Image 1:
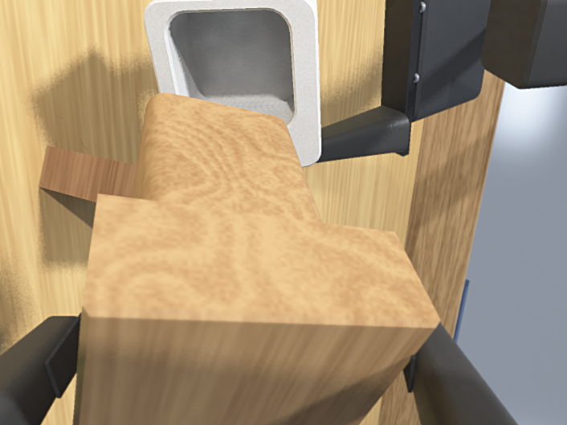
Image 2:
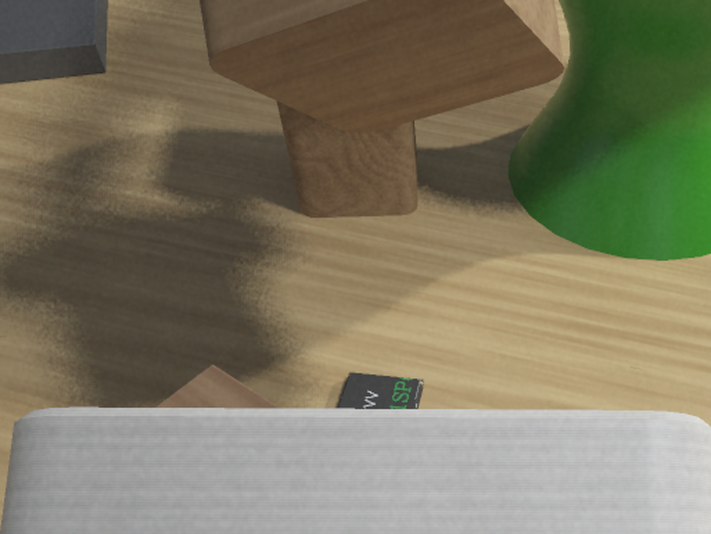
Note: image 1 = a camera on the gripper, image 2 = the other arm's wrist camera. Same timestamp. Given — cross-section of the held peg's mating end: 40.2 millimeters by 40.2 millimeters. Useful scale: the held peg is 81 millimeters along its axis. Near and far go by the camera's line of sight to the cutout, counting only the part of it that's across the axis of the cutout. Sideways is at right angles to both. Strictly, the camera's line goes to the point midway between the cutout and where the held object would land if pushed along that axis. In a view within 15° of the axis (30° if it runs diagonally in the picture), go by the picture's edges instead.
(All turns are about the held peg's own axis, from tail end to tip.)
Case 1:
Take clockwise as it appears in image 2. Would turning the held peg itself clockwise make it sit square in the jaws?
yes

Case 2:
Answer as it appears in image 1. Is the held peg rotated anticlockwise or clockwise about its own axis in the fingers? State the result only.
clockwise

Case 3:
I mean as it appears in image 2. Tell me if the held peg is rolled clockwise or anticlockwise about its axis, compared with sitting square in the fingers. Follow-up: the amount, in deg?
20.8° anticlockwise
